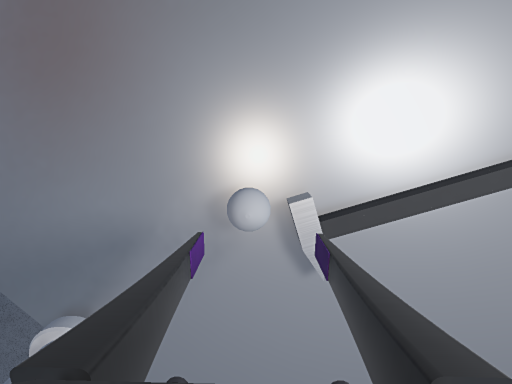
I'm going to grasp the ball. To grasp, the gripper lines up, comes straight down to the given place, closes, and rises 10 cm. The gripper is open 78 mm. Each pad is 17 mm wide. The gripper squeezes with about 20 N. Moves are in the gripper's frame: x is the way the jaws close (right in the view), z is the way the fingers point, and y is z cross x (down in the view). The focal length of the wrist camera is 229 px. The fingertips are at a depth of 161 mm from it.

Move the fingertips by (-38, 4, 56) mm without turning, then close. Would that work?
No.

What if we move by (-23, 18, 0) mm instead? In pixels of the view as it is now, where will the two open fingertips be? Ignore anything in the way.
(173, 265) and (281, 267)

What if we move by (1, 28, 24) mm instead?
(213, 261) and (307, 262)
